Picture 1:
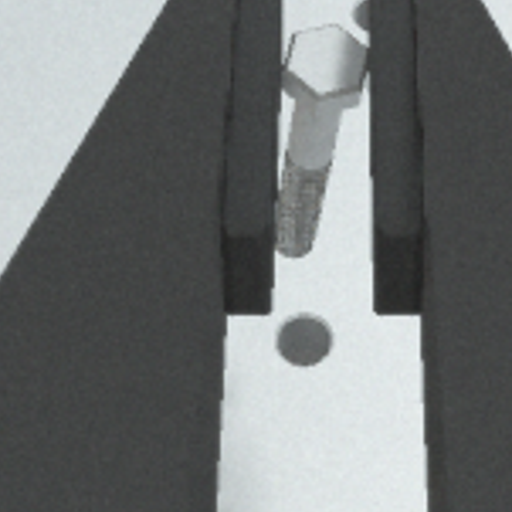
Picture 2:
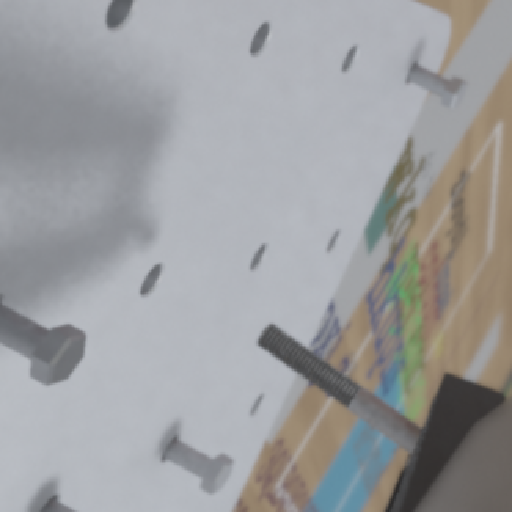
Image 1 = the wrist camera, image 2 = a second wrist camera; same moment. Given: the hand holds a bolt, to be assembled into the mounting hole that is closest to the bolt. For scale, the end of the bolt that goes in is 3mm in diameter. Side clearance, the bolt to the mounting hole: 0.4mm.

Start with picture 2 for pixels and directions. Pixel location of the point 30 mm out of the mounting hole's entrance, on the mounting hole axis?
(392, 407)
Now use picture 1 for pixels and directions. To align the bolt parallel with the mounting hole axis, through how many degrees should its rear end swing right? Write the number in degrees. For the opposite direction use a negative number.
-6
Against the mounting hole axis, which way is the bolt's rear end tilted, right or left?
Right
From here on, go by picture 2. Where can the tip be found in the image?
(264, 333)
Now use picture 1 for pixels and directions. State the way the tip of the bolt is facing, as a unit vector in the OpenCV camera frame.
[-0.11, 0.57, 0.82]
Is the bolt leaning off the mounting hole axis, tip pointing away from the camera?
Yes
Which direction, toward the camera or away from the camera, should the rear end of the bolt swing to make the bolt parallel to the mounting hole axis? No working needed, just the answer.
Away
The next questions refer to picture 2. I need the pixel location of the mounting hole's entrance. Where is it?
(152, 280)
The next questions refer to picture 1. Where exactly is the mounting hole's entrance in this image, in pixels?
(304, 339)
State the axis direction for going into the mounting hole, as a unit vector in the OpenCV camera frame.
[0.00, 0.62, 0.78]
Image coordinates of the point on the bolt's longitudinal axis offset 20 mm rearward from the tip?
(322, 85)
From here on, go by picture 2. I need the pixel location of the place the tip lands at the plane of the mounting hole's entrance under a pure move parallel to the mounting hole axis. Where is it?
(155, 275)
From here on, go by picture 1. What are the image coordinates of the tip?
(293, 239)
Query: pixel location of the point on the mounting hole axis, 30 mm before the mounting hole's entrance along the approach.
(296, 107)
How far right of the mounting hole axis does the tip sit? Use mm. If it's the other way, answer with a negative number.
-1
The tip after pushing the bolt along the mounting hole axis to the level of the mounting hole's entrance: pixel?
(296, 336)
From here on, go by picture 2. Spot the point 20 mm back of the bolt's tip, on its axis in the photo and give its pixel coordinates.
(414, 439)
